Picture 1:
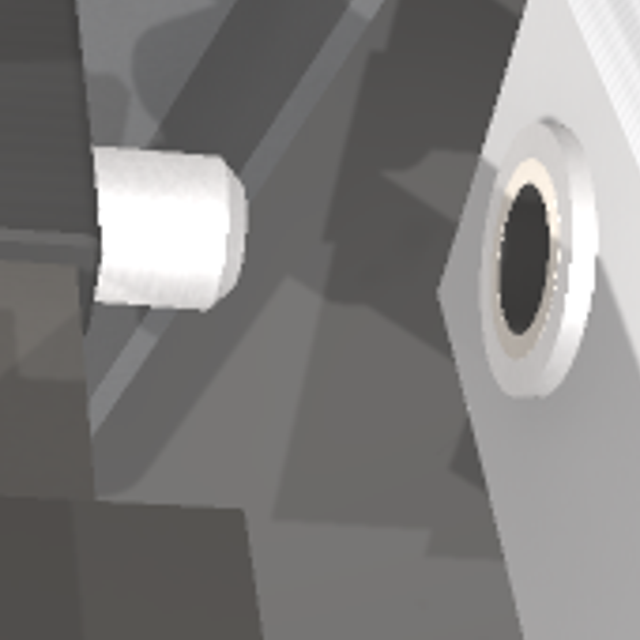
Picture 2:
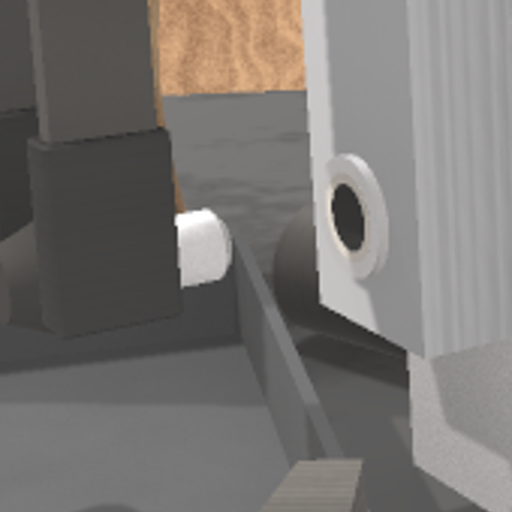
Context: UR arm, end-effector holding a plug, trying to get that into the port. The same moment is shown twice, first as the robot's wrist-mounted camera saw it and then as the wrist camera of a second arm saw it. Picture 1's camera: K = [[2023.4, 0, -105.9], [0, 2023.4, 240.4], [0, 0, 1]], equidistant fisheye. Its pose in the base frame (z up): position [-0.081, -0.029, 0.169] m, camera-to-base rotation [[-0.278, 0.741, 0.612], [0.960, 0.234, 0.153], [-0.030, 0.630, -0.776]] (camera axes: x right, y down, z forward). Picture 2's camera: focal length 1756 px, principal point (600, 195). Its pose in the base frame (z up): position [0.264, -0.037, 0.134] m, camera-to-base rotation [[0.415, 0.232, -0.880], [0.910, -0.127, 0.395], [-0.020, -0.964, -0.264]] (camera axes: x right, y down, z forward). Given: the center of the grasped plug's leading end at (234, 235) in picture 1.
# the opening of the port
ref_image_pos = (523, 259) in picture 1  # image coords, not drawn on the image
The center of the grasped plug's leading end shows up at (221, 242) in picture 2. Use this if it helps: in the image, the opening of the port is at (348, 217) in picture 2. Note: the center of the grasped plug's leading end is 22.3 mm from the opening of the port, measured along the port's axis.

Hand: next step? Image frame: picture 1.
It's lined up and straight, so guide it straight in.
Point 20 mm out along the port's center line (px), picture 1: (265, 237)
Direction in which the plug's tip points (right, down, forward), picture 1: [1.00, 0.08, 0.03]
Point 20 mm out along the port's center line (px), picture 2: (235, 240)
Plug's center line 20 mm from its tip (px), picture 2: (97, 267)
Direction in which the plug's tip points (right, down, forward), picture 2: [0.81, -0.17, 0.56]
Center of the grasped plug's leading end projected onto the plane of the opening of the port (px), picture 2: (348, 217)
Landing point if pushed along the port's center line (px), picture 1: (524, 259)
